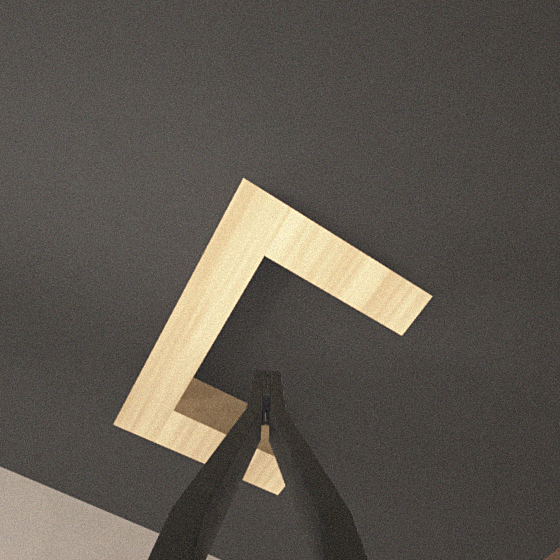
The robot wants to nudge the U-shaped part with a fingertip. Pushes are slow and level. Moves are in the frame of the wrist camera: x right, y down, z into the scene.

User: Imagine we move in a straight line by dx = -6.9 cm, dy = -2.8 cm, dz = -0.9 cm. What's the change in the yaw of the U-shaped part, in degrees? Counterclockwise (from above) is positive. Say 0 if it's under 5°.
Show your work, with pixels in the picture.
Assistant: The push goes from [267, 385] to [137, 339].
In the picture, it goes mostly left.
The center of mass is at [245, 338]. Projected to the push's height, it's at [243, 347].
The push's line passes below the center of mass.
Pushing left, below the center of mass, turns it clockwise.
Answer: -13
